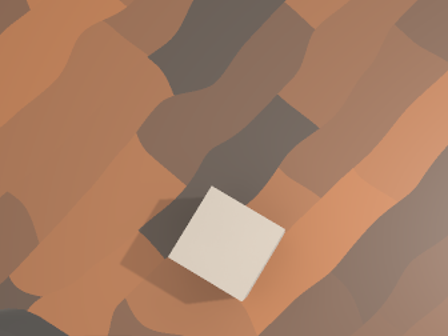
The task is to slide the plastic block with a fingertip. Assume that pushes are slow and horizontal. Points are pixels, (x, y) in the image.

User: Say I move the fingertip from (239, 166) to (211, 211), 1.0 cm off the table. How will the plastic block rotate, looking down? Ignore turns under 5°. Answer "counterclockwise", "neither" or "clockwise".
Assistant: counterclockwise

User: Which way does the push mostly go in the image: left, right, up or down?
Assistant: down
